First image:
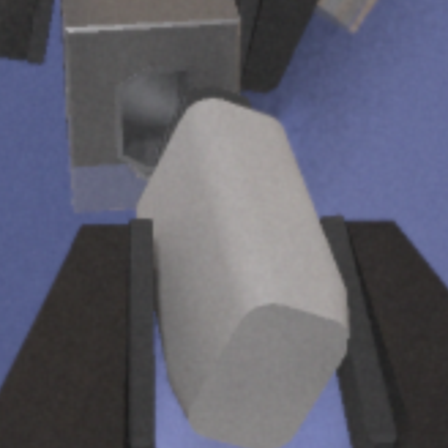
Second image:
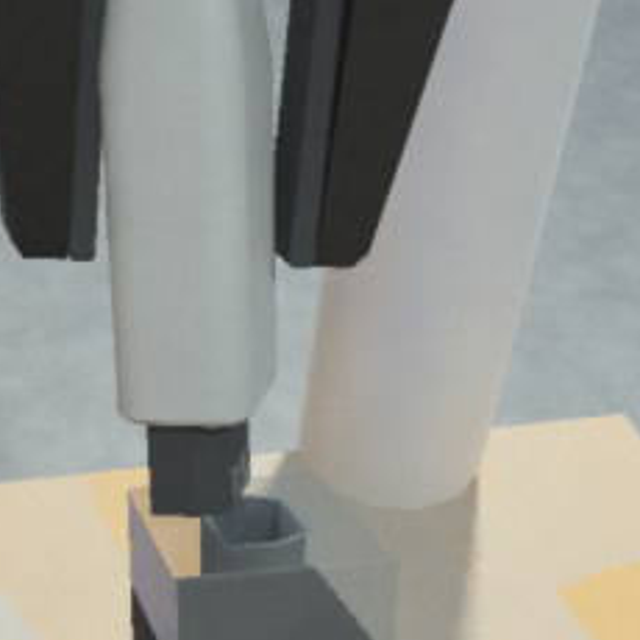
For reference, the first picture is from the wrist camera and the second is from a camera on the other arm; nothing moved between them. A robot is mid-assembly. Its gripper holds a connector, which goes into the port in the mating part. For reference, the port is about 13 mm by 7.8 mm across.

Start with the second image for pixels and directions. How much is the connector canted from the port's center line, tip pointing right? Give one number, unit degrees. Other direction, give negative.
+1

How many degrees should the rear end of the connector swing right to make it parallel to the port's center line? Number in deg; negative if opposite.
+1

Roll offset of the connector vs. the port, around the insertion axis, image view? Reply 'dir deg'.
cw 25

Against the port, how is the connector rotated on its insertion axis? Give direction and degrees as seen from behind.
Clockwise 25°

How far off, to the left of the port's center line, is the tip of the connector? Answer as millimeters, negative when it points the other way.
+4.7

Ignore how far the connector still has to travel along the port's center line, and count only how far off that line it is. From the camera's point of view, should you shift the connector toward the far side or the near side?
The far side

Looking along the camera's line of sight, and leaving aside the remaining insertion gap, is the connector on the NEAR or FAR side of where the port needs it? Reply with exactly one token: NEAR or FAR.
NEAR
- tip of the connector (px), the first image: (197, 130)
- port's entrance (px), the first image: (154, 120)
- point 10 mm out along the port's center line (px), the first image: (162, 164)
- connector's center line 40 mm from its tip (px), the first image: (257, 343)
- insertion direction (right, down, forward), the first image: [-0.08, -0.49, 0.87]
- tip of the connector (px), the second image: (204, 495)
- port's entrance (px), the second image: (253, 519)
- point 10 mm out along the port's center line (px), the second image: (253, 419)
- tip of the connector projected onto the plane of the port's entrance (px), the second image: (204, 523)
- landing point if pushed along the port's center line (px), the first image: (194, 118)
